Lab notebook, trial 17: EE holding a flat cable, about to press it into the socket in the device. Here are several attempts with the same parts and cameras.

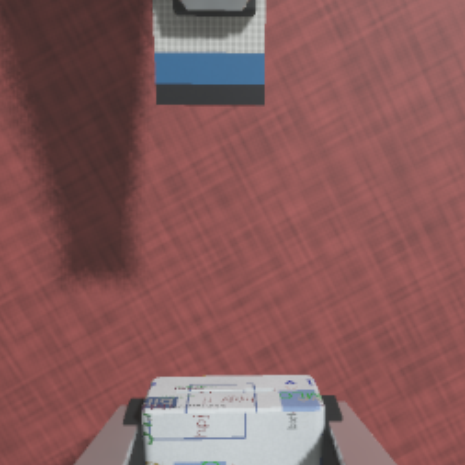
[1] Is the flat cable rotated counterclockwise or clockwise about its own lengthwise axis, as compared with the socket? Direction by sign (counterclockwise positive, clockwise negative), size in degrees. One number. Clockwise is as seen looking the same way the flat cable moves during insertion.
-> 1
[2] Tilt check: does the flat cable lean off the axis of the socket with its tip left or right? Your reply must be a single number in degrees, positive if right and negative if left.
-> 0
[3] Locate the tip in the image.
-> (210, 105)
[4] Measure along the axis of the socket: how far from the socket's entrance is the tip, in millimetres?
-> 64.1 mm

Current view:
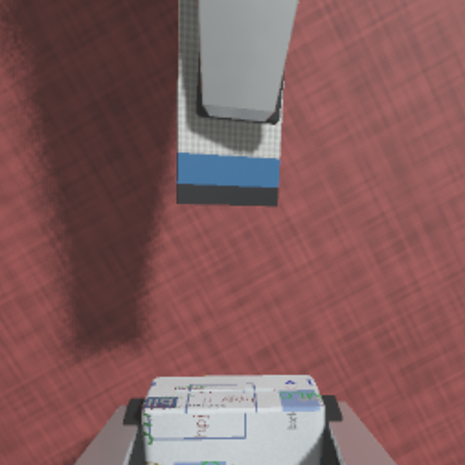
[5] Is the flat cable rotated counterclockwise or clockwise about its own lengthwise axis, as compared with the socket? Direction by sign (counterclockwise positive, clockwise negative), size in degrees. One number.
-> 22
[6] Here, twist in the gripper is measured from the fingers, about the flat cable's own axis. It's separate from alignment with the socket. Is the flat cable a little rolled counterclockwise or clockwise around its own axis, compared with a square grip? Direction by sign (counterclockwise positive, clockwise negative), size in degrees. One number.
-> 21
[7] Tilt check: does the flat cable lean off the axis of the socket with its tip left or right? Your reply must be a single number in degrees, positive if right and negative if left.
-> -3
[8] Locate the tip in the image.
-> (228, 205)
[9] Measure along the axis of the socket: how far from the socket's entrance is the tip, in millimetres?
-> 43.8 mm

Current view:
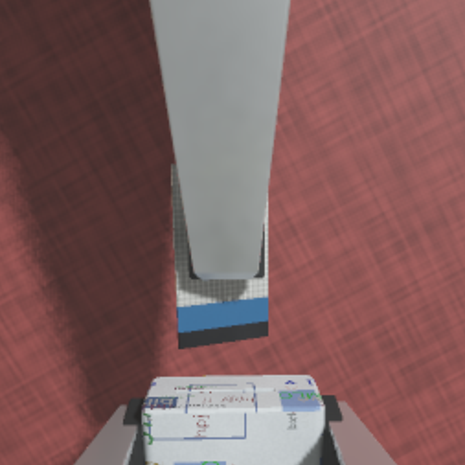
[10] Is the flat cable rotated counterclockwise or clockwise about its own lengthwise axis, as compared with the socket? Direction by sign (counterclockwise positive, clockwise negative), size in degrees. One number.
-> 22
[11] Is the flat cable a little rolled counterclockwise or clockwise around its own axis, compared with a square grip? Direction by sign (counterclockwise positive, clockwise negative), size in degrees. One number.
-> 24
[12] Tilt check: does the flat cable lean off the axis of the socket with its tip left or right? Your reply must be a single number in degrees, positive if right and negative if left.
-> 0
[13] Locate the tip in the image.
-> (224, 342)
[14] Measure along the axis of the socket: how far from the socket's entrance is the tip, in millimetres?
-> 11.5 mm

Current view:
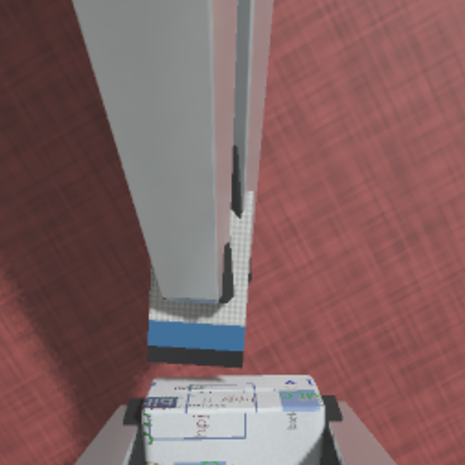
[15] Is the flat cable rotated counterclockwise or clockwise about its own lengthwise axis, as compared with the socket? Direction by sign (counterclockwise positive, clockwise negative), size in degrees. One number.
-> -3
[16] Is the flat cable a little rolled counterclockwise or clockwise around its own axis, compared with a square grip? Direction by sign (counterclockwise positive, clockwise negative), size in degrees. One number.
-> 18
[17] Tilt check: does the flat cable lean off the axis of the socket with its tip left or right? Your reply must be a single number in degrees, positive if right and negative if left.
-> -4
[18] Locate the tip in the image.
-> (195, 364)
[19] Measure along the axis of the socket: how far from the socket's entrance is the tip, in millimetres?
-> 6.6 mm

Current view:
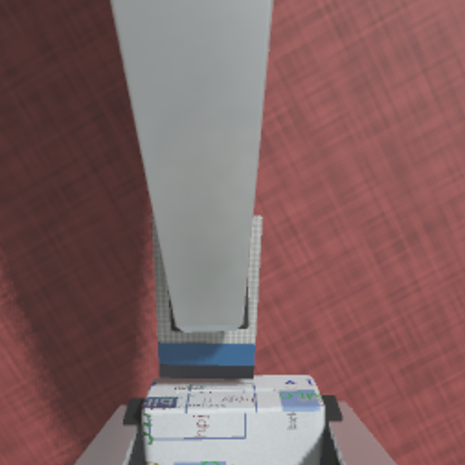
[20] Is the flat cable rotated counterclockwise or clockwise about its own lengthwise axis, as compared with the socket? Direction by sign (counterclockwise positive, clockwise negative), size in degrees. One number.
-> 0
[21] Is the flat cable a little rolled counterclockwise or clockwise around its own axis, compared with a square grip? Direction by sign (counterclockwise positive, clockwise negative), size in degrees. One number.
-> 0
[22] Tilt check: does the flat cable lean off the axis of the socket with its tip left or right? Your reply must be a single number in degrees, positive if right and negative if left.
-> -2
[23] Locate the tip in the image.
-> (206, 377)
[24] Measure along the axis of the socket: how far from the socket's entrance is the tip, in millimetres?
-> 2.8 mm

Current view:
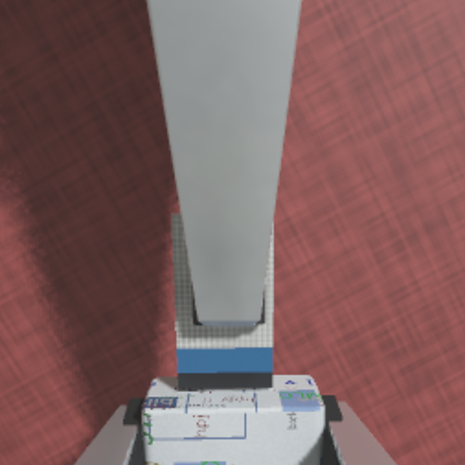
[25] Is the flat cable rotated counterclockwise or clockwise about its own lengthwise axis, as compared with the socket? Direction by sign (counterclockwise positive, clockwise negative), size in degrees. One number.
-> 0
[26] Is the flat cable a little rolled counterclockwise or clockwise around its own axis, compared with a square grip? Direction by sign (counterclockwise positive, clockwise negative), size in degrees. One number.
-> 0
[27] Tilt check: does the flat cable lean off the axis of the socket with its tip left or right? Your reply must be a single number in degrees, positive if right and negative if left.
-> 0
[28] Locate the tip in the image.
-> (225, 387)
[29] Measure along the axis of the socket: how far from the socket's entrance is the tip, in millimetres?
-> 0.9 mm

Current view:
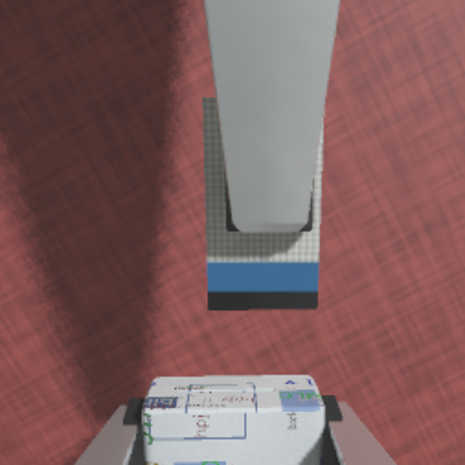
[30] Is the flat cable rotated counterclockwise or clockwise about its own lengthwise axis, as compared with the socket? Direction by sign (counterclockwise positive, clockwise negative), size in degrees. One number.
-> -2
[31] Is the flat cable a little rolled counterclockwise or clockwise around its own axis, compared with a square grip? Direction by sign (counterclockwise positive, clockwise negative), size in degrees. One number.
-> 0
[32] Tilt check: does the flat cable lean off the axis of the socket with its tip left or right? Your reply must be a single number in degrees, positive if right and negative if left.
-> 0
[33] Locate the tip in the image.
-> (262, 309)
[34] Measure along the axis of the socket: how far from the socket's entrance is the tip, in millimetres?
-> 23.1 mm

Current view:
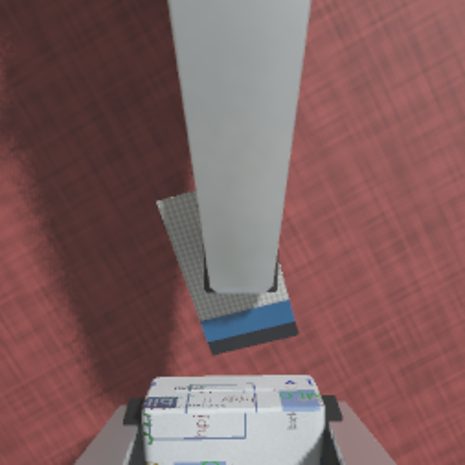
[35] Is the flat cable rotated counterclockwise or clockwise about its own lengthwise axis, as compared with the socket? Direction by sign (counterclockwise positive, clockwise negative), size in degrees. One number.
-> -5
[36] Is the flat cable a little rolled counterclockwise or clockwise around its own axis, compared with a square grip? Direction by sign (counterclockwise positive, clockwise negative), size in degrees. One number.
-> -7
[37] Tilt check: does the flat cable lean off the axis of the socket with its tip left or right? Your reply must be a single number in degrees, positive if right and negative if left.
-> 16
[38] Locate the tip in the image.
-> (255, 344)
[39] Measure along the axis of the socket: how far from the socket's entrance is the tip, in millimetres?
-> 8.7 mm
